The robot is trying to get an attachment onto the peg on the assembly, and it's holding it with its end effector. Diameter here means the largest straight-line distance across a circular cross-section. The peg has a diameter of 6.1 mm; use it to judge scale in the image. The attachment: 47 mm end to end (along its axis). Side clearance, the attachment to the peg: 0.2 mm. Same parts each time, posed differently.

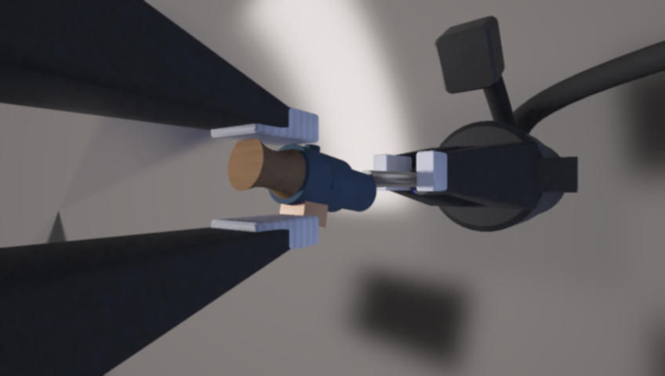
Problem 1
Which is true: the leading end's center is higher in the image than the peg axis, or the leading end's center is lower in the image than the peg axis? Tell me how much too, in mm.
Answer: 4.7 mm lower

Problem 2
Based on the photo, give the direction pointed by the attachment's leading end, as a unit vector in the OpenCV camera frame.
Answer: [0.64, 0.16, 0.75]

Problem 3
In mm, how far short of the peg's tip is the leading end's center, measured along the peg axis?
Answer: 3.1 mm

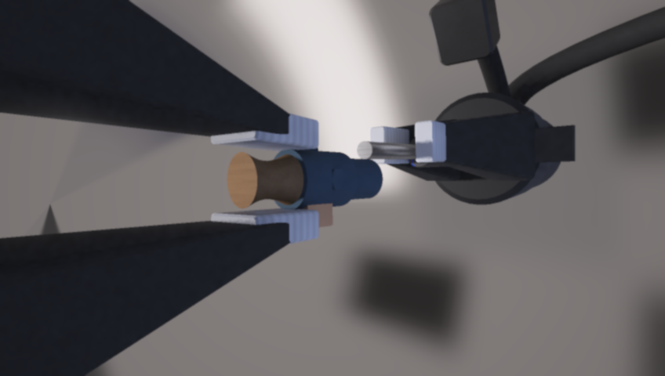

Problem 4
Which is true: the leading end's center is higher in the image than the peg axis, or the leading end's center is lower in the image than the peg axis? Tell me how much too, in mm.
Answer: 9.6 mm lower

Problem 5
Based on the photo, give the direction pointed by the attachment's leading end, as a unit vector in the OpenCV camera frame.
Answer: [0.71, -0.03, 0.71]

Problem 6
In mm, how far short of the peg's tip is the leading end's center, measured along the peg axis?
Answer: 1.0 mm

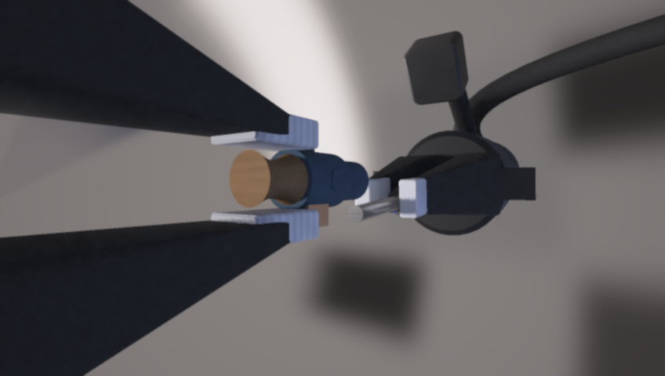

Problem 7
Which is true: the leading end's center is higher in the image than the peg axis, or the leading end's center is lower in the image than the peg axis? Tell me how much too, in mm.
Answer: 11.4 mm higher

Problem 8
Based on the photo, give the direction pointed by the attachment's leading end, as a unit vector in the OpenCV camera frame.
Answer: [0.56, -0.01, 0.83]

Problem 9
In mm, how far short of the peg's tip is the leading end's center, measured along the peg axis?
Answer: 2.5 mm

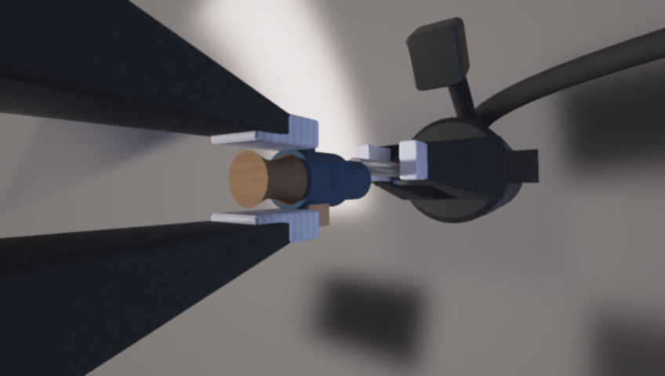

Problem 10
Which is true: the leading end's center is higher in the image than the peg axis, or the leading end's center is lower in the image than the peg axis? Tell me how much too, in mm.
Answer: 4.9 mm lower

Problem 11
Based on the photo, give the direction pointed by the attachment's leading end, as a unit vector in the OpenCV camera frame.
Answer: [0.58, -0.01, 0.81]

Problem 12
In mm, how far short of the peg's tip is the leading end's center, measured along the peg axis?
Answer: 1.7 mm

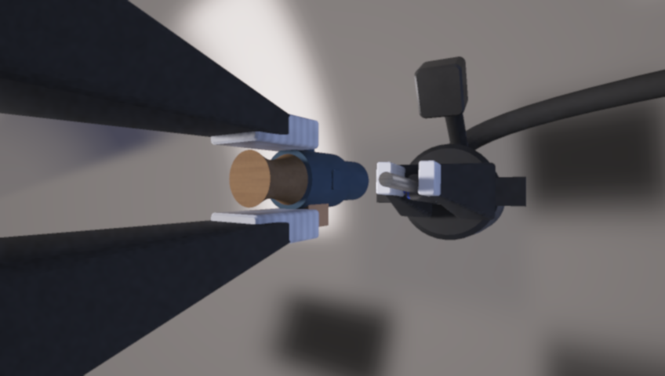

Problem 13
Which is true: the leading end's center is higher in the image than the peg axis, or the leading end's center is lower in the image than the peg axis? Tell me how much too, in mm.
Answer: 3.5 mm lower

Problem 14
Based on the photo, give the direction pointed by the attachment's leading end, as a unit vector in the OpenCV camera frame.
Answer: [0.56, -0.01, 0.83]

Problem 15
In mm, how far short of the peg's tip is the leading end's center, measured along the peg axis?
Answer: 24.4 mm

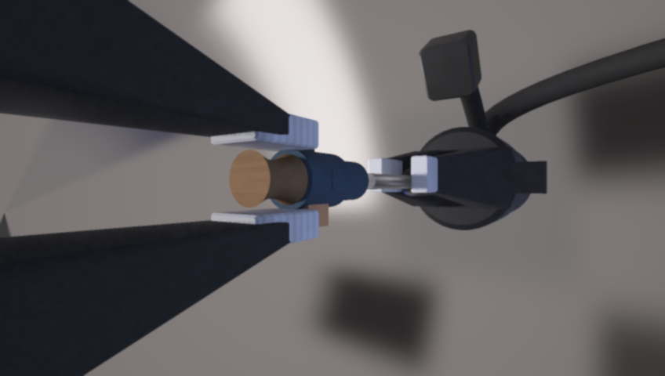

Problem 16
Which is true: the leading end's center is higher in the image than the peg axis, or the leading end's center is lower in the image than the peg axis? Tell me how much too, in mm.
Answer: 0.0 mm

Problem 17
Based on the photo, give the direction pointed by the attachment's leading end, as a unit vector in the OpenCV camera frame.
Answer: [0.56, -0.01, 0.83]

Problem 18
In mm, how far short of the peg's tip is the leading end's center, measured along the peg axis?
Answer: 11.4 mm

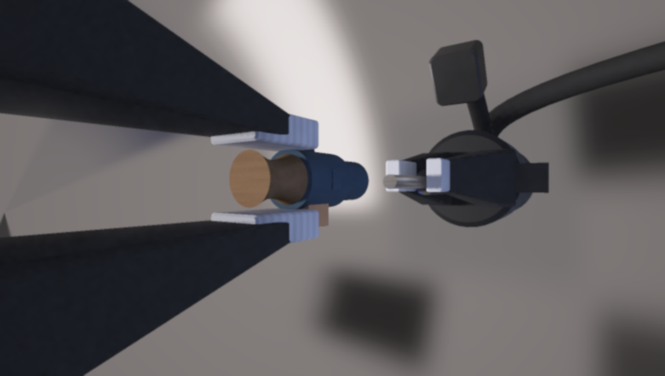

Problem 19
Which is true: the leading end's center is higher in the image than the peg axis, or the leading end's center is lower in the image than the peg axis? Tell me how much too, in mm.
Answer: 0.0 mm

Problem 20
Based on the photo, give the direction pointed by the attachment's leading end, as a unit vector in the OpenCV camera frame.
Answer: [0.56, -0.01, 0.83]

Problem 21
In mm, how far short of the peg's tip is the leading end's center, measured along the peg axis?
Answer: 30.0 mm

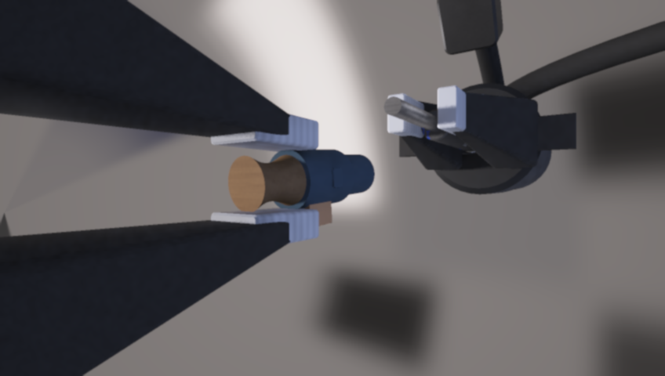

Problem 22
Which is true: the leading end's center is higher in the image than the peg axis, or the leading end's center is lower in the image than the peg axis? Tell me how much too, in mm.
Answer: 24.0 mm lower

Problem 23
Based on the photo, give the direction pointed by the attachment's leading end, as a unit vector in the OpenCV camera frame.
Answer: [0.62, -0.09, 0.78]

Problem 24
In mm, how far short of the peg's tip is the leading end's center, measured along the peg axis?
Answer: 2.0 mm
